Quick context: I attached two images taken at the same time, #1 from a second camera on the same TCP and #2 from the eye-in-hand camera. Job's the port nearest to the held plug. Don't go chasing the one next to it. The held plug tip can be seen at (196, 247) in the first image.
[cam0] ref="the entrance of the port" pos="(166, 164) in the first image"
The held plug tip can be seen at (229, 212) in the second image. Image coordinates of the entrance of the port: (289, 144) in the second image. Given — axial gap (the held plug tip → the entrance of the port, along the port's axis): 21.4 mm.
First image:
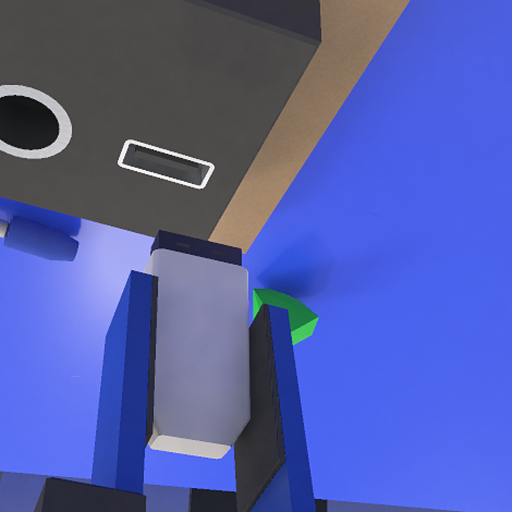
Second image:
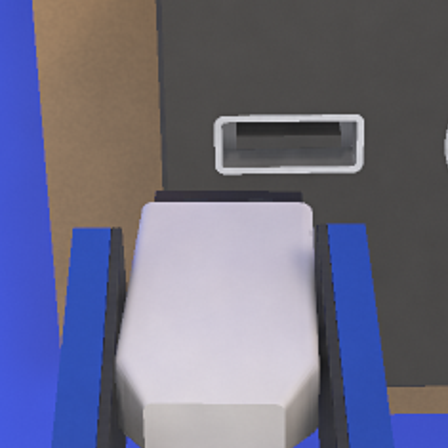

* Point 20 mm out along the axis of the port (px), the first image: (158, 230)
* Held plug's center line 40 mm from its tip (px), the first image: (191, 411)
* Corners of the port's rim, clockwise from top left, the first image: (129, 142), (210, 166), (200, 186), (121, 163)
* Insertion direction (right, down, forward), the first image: [0.05, -0.82, 0.58]
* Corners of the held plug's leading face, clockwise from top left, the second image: (155, 189), (301, 190), (301, 235), (157, 235)
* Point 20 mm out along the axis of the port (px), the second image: (297, 209)
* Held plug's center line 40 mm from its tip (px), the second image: (217, 389)
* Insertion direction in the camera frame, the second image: [-0.02, -0.49, 0.87]
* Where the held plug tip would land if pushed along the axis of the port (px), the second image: (226, 142)
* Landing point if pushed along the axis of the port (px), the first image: (201, 176)

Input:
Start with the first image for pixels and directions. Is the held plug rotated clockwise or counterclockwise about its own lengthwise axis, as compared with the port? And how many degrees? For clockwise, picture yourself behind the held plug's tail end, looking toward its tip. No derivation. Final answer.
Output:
0°

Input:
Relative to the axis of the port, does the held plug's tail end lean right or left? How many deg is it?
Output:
Right, 2°

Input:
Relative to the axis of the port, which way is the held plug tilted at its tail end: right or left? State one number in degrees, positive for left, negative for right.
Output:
-2

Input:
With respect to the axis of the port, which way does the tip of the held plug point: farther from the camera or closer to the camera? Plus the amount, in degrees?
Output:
Closer, 1°

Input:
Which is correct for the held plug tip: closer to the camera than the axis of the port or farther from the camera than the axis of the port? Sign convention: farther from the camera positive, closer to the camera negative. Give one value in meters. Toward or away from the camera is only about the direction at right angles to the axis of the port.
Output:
0.0027

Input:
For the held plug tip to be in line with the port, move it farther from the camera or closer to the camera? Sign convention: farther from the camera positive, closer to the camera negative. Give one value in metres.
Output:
-0.0027

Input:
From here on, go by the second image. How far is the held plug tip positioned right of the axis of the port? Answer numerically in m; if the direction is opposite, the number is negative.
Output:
-0.0090

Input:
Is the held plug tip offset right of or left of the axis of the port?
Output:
Left
